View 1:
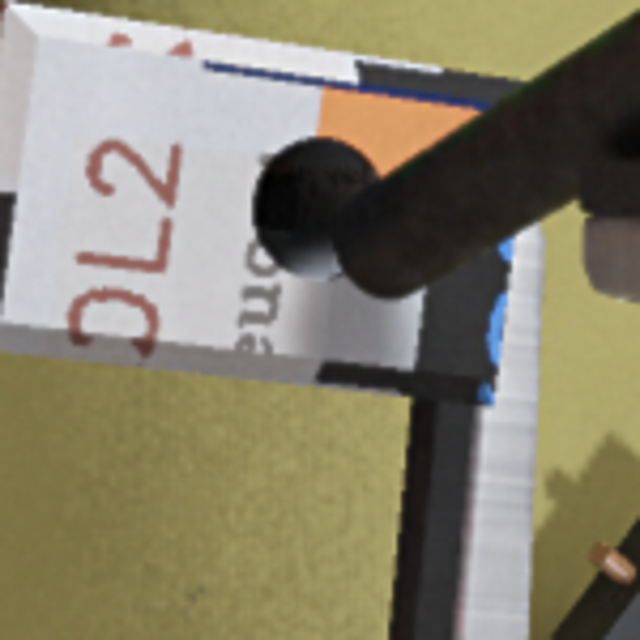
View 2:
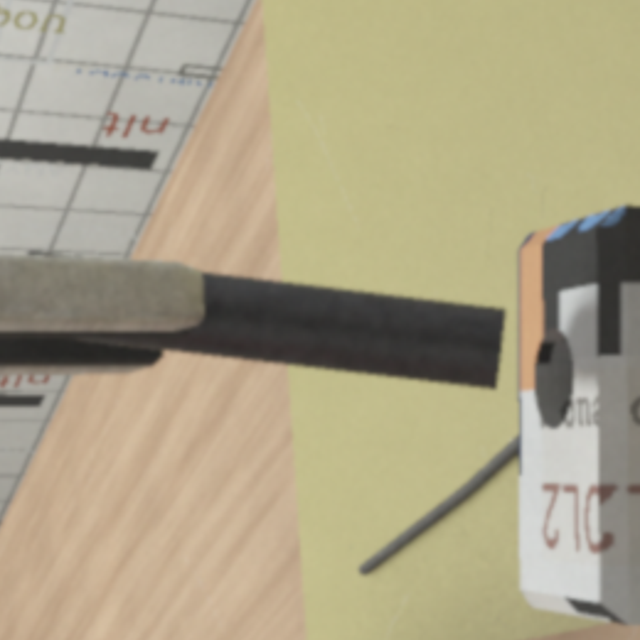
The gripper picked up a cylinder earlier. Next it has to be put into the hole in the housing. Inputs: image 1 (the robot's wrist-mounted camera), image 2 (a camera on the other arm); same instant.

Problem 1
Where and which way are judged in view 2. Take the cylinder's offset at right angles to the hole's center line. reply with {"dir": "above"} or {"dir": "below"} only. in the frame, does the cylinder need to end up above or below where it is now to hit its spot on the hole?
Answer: {"dir": "below"}
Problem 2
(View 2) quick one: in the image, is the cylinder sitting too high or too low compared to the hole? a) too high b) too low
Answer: a
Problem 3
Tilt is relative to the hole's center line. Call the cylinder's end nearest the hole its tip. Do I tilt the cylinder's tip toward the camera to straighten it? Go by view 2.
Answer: No.
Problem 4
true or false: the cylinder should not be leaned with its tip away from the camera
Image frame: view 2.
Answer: false
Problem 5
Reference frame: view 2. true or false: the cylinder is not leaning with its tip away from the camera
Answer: true
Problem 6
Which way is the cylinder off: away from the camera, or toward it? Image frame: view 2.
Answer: toward
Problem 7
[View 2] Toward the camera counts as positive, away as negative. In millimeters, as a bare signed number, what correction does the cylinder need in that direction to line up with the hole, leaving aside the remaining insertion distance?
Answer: -1.4
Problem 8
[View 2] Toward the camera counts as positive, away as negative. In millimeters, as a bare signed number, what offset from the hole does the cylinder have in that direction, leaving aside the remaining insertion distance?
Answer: 1.4
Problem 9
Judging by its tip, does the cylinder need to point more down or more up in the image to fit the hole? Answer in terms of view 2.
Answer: up
